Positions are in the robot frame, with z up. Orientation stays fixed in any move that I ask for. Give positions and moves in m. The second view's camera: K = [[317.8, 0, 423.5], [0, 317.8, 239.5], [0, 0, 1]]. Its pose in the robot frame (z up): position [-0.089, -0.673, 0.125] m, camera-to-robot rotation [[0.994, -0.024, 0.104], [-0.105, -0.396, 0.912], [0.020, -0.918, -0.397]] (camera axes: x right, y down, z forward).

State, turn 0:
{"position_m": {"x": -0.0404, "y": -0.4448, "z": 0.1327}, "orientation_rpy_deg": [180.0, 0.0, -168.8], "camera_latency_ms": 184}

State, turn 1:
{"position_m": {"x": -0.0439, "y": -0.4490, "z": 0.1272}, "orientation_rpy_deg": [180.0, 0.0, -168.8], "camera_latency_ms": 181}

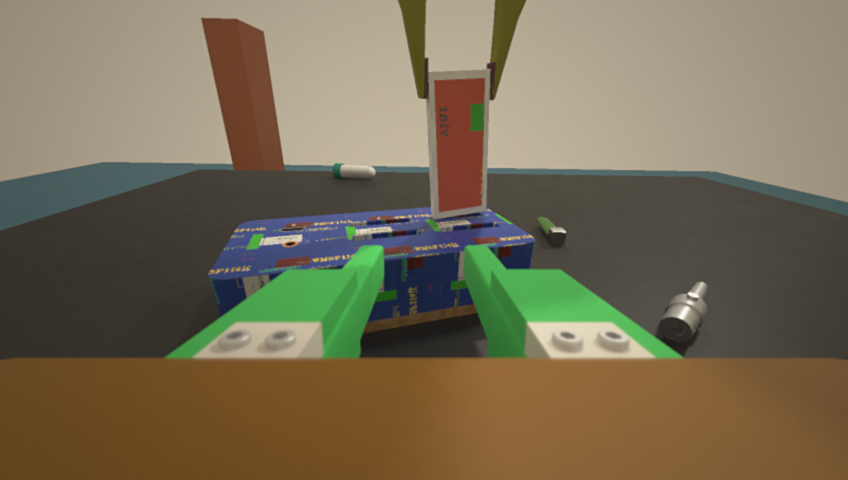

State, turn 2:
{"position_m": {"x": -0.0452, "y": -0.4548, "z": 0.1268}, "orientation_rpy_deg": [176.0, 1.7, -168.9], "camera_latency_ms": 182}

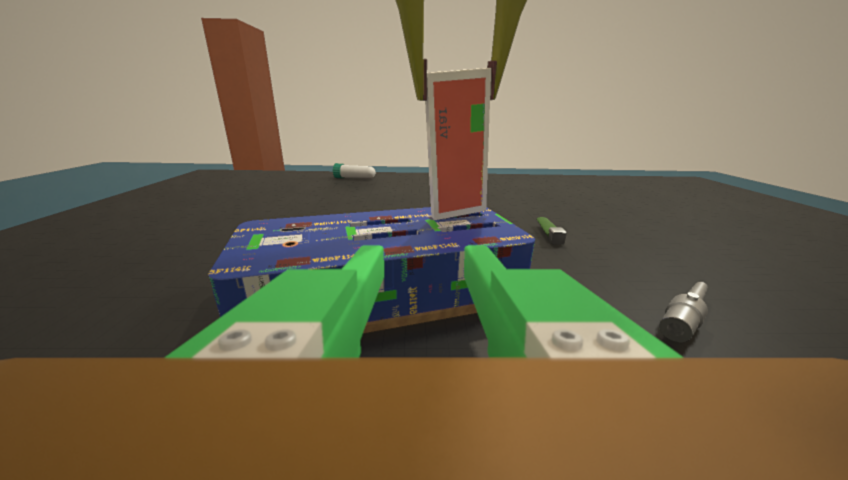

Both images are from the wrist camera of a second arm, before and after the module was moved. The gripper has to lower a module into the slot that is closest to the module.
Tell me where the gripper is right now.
{"x": -0.0452, "y": -0.4548, "z": 0.1268}
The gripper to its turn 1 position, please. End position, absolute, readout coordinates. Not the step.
{"x": -0.0439, "y": -0.4490, "z": 0.1272}
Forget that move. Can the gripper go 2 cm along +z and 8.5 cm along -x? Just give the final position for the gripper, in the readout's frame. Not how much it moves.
{"x": -0.1302, "y": -0.4548, "z": 0.1468}
